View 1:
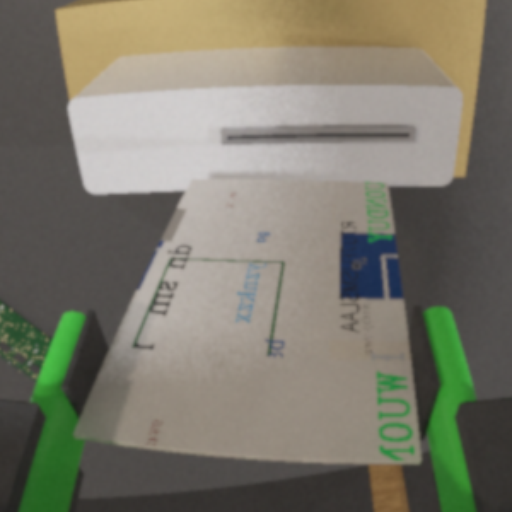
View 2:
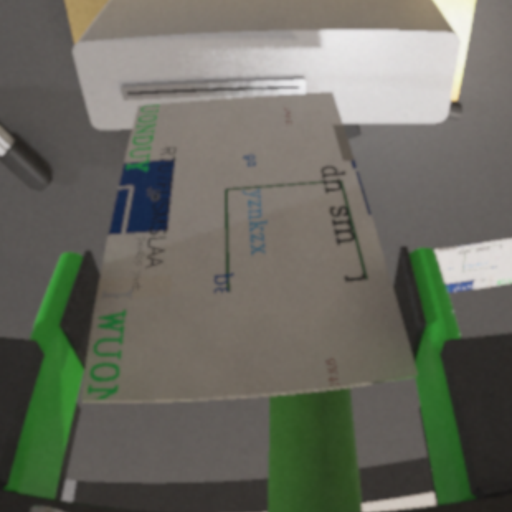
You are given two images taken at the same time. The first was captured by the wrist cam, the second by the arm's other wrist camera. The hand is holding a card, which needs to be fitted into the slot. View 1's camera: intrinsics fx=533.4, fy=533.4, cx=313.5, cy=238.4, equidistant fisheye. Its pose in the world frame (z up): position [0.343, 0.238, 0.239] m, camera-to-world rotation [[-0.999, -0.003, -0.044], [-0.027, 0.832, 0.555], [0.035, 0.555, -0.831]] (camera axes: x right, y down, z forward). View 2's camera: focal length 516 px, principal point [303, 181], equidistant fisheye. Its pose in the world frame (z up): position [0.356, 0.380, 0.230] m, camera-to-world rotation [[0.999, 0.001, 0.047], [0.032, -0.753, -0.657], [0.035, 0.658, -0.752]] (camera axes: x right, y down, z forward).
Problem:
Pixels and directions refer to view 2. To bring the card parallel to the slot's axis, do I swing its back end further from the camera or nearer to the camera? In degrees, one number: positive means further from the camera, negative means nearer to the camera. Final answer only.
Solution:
1
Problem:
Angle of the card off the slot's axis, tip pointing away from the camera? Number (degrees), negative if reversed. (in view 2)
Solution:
1
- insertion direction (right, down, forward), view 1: [-0.03, -0.56, 0.83]
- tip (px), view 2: [235, 98]
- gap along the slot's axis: 16 mm
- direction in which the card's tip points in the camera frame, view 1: [0.05, -0.56, 0.83]
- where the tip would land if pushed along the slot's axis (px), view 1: [288, 156]
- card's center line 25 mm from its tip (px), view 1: [278, 231]
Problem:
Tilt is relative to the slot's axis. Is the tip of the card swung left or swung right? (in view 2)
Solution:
It's swung left.
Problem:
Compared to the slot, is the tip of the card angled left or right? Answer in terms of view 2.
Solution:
Left.
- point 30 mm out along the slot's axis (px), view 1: [324, 182]
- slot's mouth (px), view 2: [211, 89]
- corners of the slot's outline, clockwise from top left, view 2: [130, 91], [296, 85], [296, 89], [130, 95]
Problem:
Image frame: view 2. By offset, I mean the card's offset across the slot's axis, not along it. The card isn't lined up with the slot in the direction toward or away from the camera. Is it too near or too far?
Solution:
Too near
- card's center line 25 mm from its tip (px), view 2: [236, 154]
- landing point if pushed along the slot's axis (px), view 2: [239, 70]
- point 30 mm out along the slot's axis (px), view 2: [198, 148]
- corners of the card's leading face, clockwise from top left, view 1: [197, 178], [382, 181], [382, 184], [197, 181]
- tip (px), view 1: [288, 181]
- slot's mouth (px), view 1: [319, 135]
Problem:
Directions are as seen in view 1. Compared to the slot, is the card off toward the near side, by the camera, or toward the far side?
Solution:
Toward the far side, 6 mm.
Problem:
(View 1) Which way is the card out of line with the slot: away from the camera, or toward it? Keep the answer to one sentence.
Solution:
It is out of line away from the camera.
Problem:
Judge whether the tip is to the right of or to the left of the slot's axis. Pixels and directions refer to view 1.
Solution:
left
